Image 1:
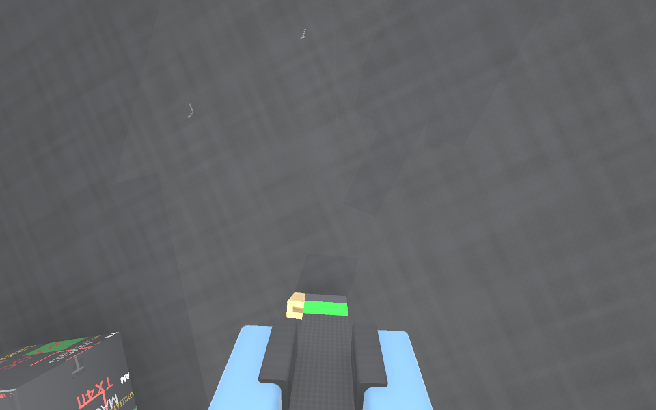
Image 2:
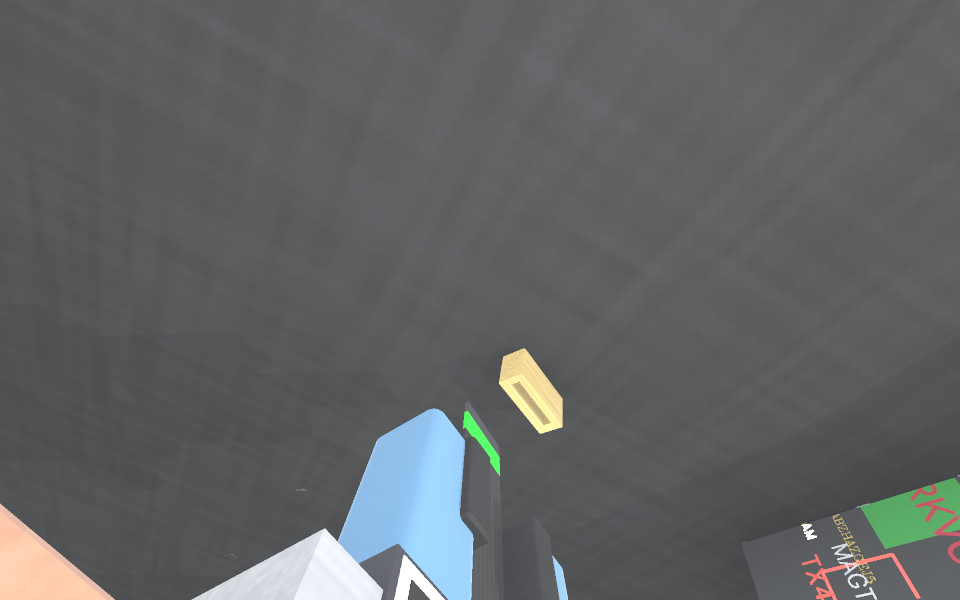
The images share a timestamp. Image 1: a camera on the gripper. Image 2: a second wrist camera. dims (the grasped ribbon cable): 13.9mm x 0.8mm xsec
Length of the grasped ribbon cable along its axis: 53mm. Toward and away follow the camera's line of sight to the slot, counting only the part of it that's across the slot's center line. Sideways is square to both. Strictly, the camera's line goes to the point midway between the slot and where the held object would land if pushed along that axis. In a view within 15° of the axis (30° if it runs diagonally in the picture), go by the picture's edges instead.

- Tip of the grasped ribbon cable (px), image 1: (326, 295)
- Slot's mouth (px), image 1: (312, 312)
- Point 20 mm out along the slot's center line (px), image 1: (298, 338)
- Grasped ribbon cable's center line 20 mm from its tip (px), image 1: (324, 339)
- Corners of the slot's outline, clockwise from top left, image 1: (292, 306), (333, 311), (333, 317), (292, 312)
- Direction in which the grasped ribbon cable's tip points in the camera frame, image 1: [0.01, -0.31, 0.95]
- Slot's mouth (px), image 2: (531, 405)
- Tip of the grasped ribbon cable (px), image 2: (482, 424)
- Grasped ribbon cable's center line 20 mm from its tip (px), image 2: (481, 486)
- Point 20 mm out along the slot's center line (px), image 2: (525, 478)
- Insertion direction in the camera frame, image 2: [0.15, -0.55, 0.82]
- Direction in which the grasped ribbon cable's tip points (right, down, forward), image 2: [0.01, -0.31, 0.95]
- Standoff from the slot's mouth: 7.2 mm
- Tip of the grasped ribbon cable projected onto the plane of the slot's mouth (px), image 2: (486, 401)
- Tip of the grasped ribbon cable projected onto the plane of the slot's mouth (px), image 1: (329, 289)

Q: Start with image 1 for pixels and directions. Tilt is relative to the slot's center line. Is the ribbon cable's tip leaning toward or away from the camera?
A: It's leaning toward the camera.

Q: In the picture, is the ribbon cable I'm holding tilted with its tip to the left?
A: Yes

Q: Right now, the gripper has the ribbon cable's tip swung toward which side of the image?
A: Left

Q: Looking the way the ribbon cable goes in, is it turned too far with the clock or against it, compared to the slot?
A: With it

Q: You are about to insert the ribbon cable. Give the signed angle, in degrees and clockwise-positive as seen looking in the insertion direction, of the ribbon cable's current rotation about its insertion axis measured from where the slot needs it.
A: +2°

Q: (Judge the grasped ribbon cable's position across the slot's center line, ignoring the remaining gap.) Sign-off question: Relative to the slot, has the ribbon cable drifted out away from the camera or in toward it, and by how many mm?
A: In toward the camera, 10.7 mm

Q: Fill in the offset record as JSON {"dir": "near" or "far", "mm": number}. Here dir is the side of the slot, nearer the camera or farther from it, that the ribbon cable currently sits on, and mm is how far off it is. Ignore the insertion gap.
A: {"dir": "near", "mm": 10.7}

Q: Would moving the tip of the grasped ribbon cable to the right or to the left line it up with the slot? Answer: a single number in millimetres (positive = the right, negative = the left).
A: -1.6

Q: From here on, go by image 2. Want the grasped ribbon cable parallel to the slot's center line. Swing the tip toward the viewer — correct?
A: Yes

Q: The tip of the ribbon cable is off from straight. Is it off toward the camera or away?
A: away

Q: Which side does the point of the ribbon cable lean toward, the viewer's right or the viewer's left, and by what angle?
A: The viewer's left, 7°

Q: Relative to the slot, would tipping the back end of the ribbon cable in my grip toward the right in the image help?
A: No
